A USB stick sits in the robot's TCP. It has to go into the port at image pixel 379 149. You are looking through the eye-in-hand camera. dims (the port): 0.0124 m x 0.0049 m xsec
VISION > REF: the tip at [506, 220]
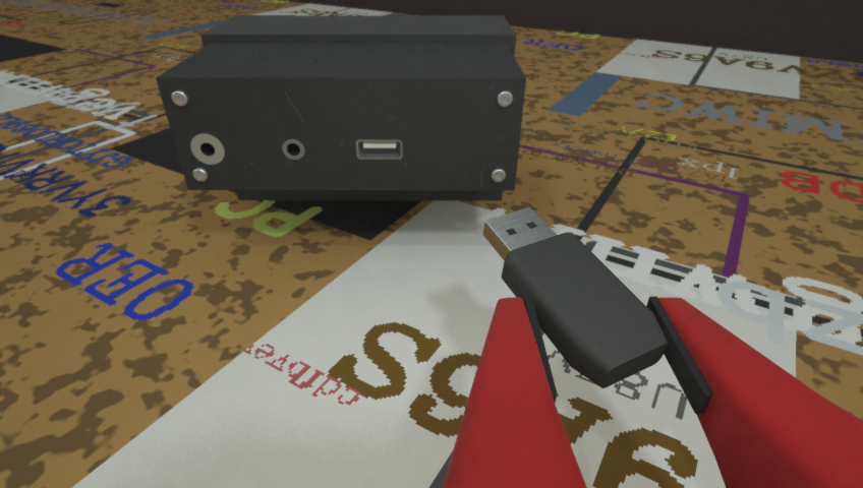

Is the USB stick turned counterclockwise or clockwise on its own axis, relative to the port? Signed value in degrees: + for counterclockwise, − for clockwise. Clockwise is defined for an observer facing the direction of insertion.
0.3
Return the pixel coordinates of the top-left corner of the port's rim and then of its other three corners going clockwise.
[357, 141], [400, 141], [400, 157], [359, 157]
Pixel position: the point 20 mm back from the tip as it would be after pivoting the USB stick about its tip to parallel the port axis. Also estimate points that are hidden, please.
[518, 273]
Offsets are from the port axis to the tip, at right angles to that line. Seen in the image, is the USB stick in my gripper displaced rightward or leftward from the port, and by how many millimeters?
Rightward, 32.3 mm
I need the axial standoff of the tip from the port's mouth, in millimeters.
42.1
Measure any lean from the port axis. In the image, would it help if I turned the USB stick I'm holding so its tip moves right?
Yes
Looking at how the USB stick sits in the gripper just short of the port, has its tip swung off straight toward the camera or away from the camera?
Its tip has swung 11.7° toward the camera.
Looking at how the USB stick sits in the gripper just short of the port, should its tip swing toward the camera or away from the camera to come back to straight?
Its tip should swing 11.7° away from the camera.
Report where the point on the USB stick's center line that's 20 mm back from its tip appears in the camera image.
[559, 280]
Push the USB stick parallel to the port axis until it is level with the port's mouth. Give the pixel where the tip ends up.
[488, 147]
